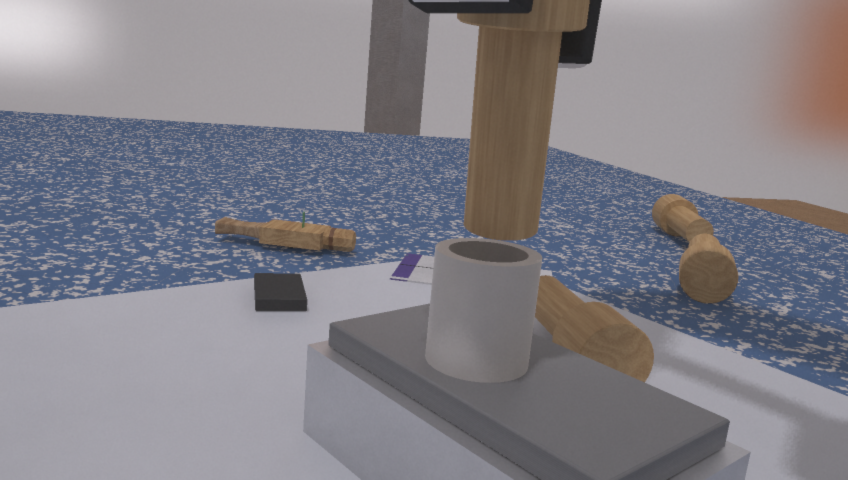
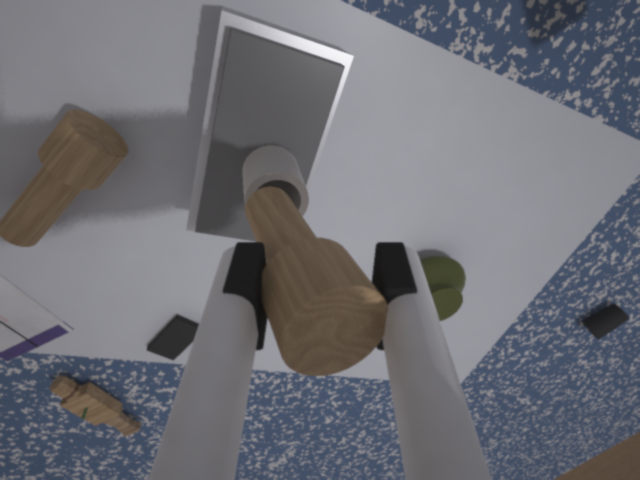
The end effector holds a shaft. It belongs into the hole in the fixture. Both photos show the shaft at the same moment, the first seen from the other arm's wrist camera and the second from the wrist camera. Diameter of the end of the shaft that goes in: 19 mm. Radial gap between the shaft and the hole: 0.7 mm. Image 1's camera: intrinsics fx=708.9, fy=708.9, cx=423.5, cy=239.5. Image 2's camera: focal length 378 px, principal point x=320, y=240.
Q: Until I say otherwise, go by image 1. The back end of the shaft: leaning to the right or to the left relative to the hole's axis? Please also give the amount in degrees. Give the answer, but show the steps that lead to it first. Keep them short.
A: Tip at x=500, y=226
30 mm back along its center line: x=512, y=110
If it were straight, that would be at x=514, y=107
The difference has a component of 1.8 px to the left
At about 4.14 px/mm, that's 1.8 / 4.14 = 0.4 mm
Its back end leans asin(0.4 / 30) = 1° that way, so its tip points to the right
Final answer: 1 deg left

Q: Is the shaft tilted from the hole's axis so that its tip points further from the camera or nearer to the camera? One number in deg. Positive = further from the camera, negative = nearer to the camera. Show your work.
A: If it were straight, the shaft would be seen about 78° from end-on
It's seen about 69° from end-on
Its back end leans 78 - 69 = 9° nearer to the camera, so its tip points further from the camera
Final answer: +9

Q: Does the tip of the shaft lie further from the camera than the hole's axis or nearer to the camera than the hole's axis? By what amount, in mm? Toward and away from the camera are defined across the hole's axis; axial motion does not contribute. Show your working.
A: Image 1: tip at x=500, y=226, hole at x=488, y=251
Image 2: tip at x=268, y=208, hole at x=277, y=202
Let g be the gap along the axis, d the offset away from image 1's camera, and s the offset to the right in image 1
s ≈ 2.3 mm
In image 1 it looks 6.7 mm out along the axis: 0.97 g + 0.24 d = 6.7
In image 2 it looks -3.9 mm across the axis (right is positive): -0.95 d - 0.31 s = -3.9
Solving: g = 6.1 mm, d = 3.4 mm
Final answer: 3.4 mm further
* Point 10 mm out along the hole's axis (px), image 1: x=492, y=212
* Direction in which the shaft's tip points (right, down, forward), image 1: [-0.05, 0.92, 0.39]
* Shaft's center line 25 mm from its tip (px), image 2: x=285, y=238
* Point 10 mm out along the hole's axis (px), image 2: x=279, y=214
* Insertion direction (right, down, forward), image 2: [-0.19, -0.56, 0.81]
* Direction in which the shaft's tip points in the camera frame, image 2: [-0.34, -0.49, 0.80]
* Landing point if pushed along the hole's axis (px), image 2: x=267, y=201
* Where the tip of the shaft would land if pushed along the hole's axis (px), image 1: x=497, y=249
